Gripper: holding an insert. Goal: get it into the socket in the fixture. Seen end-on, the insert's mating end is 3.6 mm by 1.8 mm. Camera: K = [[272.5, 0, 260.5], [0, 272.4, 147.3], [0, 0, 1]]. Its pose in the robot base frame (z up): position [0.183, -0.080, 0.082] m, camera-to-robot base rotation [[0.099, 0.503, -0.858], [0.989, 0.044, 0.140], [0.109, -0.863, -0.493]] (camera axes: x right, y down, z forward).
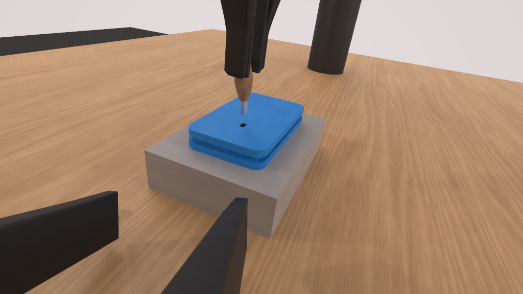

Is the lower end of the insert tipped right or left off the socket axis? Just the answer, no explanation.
Right
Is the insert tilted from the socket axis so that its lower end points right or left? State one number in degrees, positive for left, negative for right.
-5.6
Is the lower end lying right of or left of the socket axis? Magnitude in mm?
0 mm
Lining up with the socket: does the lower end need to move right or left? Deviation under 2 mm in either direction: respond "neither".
neither
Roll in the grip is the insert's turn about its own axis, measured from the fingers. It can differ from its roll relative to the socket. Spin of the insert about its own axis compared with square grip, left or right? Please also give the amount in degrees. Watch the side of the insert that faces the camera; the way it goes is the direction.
Unclear from this view: probably between 28.0° left and 37.0° right. I'd look again from closer, or from another side.
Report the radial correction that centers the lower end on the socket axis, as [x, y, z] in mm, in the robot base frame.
[1.2, -0.3, 0.0]
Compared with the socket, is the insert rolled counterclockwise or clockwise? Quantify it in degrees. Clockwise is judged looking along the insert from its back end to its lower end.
Can't tell exactly from this view: somewhere between 44.0° clockwise and 21.0° counterclockwise. I'd look again from closer, or from another side.
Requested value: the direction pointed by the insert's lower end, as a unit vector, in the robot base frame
[0.05, 0.09, -0.99]
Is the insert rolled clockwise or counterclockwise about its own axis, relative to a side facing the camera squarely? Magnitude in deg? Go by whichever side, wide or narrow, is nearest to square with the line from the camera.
Hard to tell from this view: probably between 43.0° clockwise and 22.0° counterclockwise. I'd look again from closer, or from another side.
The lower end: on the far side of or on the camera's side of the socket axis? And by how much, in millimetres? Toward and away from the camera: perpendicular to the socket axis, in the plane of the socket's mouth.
1 mm to the far side
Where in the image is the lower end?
(244, 112)
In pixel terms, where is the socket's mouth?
(242, 125)
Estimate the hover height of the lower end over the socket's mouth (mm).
6
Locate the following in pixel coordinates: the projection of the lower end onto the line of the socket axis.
(243, 113)
